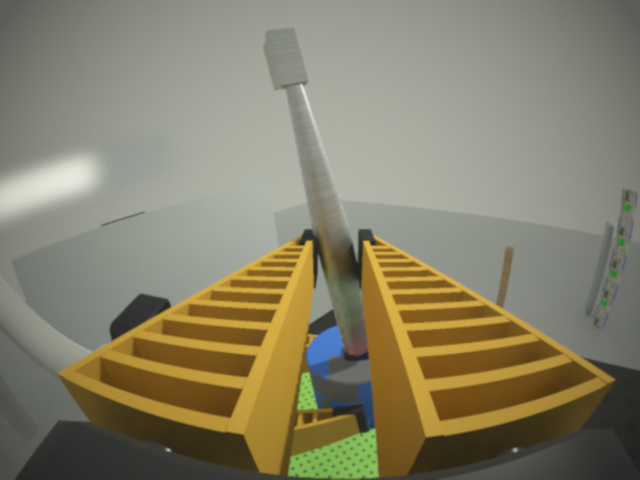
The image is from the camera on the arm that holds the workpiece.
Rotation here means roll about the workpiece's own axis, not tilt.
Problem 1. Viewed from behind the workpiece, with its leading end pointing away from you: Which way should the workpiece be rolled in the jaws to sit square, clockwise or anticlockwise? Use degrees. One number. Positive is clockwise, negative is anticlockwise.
+27
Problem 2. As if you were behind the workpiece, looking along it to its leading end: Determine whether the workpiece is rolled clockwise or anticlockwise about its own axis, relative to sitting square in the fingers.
Anticlockwise
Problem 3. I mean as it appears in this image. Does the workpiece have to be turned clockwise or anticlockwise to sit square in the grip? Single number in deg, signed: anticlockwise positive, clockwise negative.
-27
